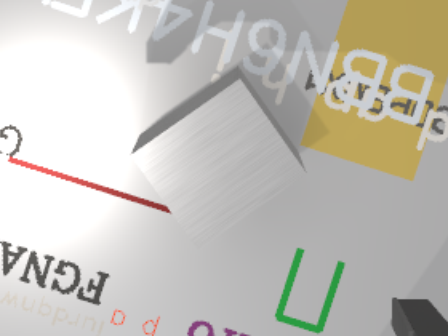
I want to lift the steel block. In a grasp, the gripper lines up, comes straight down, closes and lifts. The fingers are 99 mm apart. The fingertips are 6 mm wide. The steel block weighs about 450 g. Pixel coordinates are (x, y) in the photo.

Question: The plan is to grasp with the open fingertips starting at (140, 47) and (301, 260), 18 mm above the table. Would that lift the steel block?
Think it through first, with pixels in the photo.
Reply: Way in: clear.
The fingers overlap it by 12 mm from their tips.
Width at the pads: 41 mm
Once gripped, the pads press on it head-on.
Weight: about 450 g
Center of mass: (219, 153), 1 mm horizontally from the middle of where it's gripped
The pads can hold that.
Answer: Yes
